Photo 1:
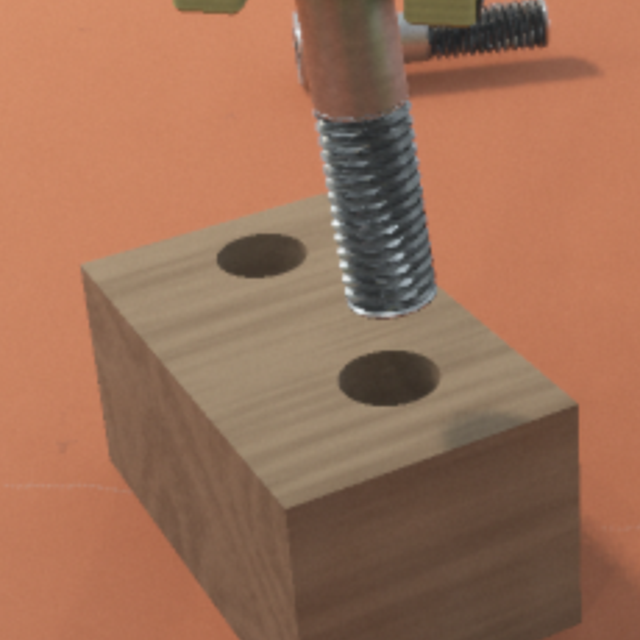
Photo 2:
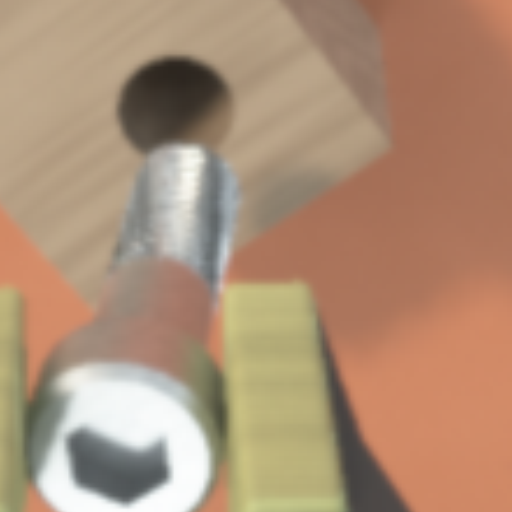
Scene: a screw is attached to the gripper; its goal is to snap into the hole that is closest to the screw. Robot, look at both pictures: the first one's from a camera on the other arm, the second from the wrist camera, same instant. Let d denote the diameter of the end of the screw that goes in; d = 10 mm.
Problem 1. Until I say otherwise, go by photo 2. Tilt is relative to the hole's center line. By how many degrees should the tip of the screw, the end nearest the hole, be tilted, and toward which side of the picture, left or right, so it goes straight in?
5° to the left
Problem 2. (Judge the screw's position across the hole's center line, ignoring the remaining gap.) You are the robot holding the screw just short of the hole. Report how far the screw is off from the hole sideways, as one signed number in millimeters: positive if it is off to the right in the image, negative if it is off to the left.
+1.6 mm
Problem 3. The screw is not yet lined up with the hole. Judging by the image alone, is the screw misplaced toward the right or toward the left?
Toward the right
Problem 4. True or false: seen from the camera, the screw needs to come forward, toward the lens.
True
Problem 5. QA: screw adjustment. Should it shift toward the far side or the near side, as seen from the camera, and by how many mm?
Near side, 2.5 mm
